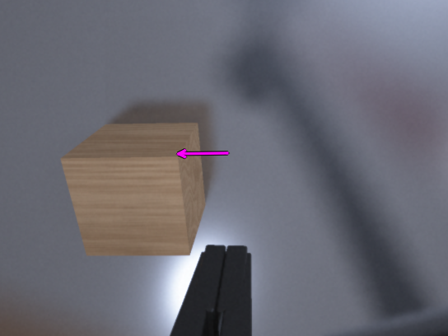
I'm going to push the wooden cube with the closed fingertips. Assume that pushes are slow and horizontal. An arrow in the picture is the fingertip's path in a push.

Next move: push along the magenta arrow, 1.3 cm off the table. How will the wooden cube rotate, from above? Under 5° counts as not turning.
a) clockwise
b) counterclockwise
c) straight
b
